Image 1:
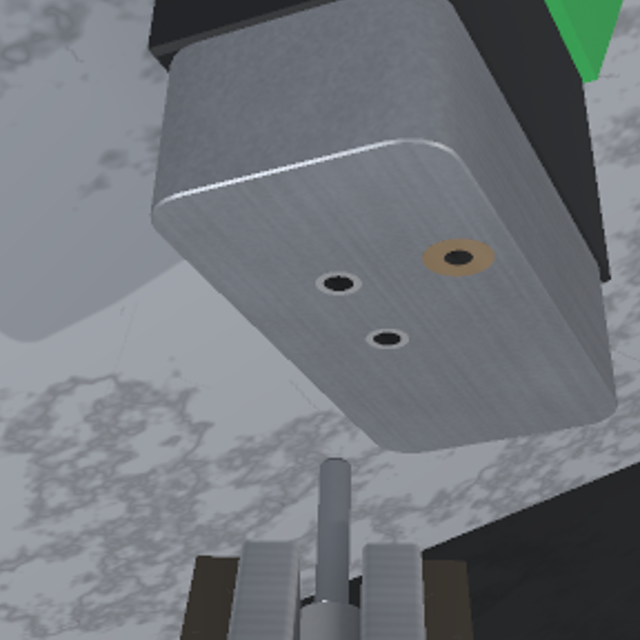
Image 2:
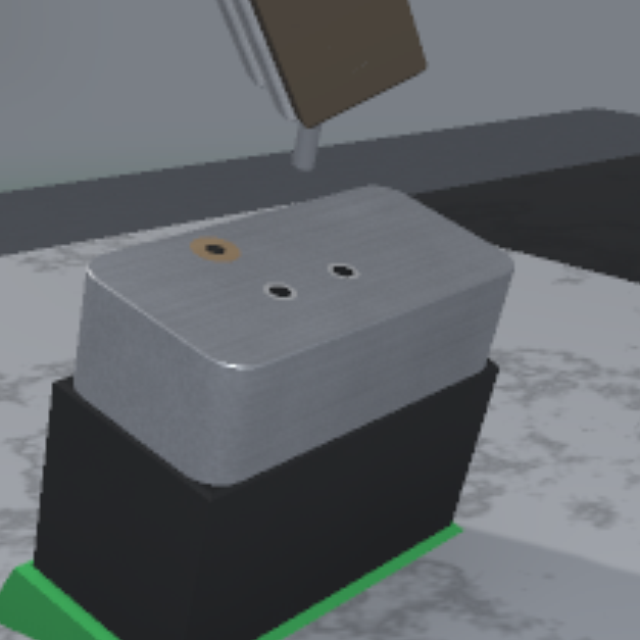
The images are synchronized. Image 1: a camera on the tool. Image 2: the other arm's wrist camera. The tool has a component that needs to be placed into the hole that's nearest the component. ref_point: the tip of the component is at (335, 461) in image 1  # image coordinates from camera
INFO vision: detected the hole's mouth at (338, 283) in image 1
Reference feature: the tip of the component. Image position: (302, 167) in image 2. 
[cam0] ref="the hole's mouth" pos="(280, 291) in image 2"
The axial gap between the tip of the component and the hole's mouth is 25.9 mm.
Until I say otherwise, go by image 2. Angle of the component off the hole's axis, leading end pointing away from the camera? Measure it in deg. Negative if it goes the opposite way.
1
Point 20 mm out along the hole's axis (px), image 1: (336, 419)
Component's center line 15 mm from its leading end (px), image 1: (332, 585)
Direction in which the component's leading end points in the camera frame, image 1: [0.02, -0.75, 0.66]
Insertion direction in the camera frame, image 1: [0.01, -0.76, 0.65]
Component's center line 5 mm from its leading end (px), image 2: (307, 142)
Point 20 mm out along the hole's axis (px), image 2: (299, 197)
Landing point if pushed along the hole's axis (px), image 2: (277, 291)
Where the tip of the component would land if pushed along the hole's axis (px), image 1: (338, 281)
